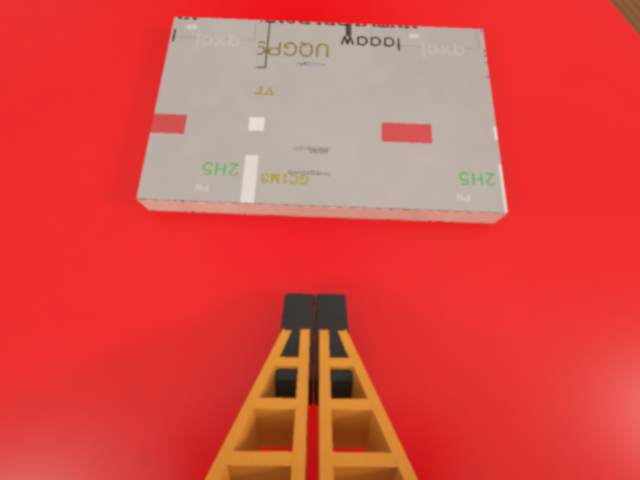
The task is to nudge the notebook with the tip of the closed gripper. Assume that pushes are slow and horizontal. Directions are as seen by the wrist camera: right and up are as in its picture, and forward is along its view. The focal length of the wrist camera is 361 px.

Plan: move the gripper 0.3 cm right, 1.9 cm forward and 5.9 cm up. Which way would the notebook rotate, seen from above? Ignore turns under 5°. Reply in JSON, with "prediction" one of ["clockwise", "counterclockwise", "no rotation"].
{"prediction": "no rotation"}

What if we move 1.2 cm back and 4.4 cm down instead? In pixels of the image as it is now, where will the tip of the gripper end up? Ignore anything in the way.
(314, 461)

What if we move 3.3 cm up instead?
(315, 205)
